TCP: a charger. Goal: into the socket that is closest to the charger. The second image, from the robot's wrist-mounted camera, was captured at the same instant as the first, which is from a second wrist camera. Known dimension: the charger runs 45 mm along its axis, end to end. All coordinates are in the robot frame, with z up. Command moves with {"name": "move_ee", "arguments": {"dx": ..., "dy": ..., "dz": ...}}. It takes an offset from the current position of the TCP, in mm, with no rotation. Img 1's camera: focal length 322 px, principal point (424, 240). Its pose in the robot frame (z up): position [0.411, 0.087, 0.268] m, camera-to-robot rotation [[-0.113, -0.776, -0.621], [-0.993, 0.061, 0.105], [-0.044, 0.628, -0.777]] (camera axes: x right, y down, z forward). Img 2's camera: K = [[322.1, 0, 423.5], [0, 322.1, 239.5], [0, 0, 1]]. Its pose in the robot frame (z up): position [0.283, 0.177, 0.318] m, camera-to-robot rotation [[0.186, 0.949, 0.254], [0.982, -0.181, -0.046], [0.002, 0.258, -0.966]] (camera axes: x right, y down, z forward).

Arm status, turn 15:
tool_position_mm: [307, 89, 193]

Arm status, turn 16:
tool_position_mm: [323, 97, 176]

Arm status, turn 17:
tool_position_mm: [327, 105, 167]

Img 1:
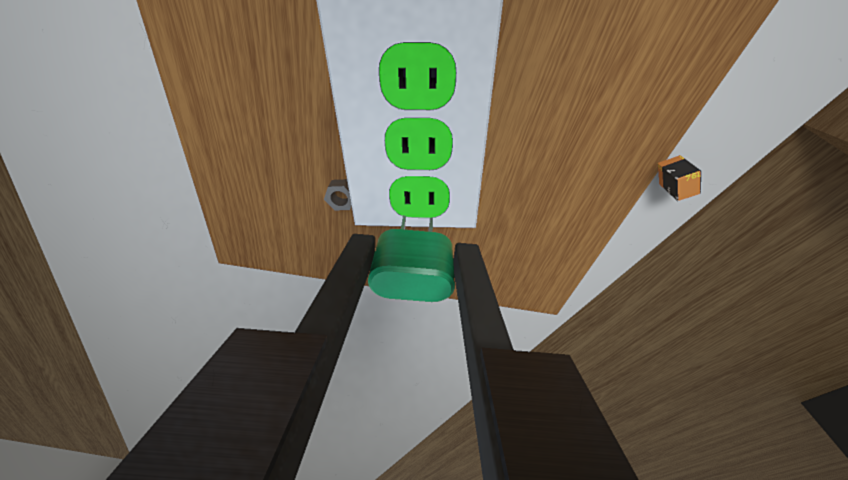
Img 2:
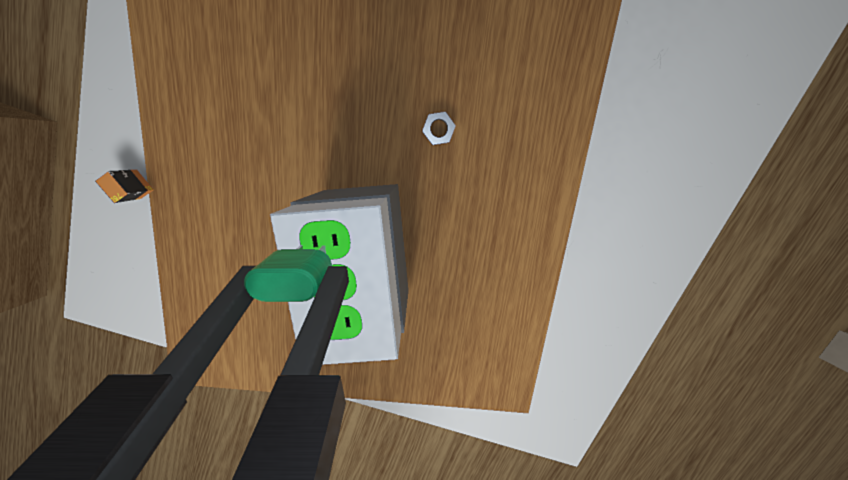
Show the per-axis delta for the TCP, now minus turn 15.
[20, 16, -26]
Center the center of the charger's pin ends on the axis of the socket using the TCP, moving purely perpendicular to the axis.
{"name": "move_ee", "arguments": {"dx": 0, "dy": 0, "dz": 0}}
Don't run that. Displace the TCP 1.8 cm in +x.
{"name": "move_ee", "arguments": {"dx": 18, "dy": 0, "dz": 0}}
